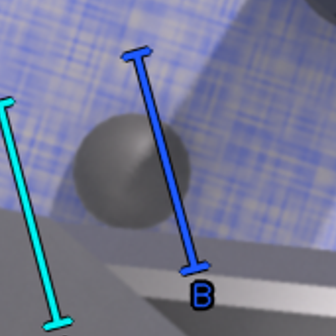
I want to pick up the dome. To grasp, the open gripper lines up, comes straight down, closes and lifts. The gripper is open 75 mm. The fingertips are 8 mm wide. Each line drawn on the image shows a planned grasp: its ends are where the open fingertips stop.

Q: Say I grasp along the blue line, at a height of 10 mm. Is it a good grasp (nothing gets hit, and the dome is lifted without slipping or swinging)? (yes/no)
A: no
